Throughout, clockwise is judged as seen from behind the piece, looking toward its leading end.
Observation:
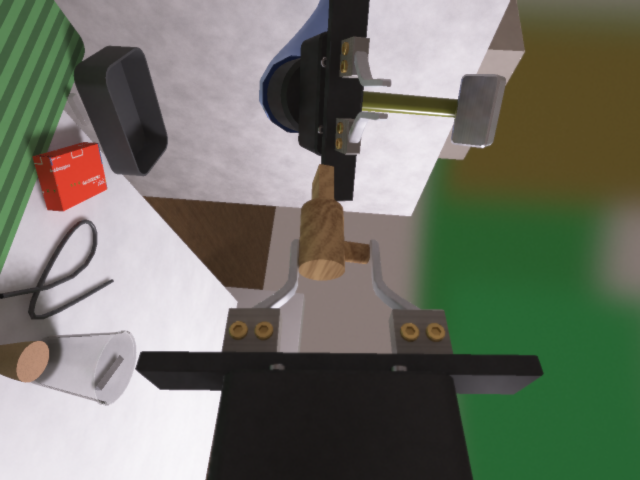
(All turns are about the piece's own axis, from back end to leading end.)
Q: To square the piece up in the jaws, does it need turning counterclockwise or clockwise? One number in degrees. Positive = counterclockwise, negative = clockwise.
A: 14.4
